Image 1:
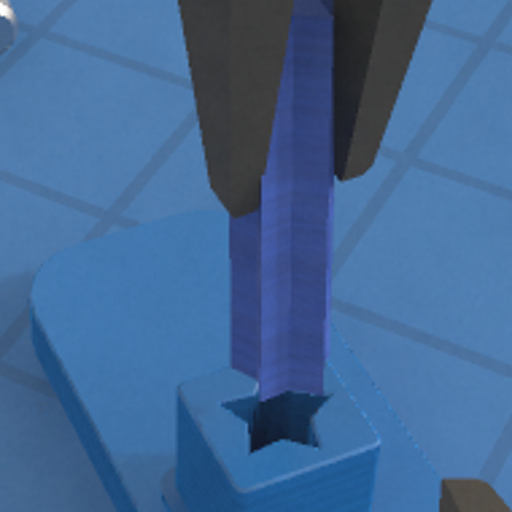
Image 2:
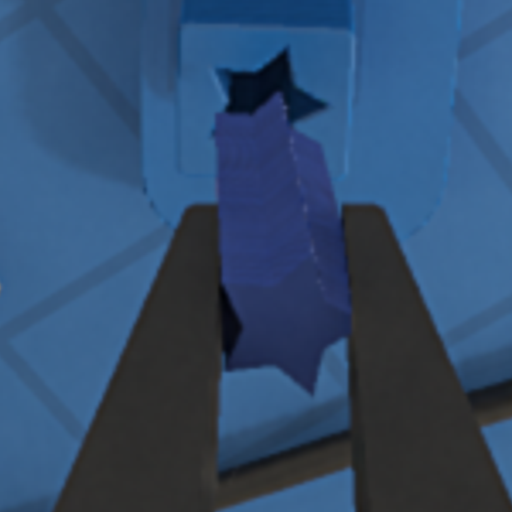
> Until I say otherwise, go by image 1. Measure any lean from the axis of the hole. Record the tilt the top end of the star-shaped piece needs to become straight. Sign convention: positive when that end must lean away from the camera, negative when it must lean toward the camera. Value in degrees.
-11°

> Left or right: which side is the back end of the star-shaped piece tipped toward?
Left

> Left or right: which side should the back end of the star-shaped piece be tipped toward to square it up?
Right

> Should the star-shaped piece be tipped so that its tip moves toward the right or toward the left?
Its tip should move toward the left.

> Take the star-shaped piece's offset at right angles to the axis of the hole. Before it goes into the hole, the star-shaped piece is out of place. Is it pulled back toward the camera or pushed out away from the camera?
Pulled back
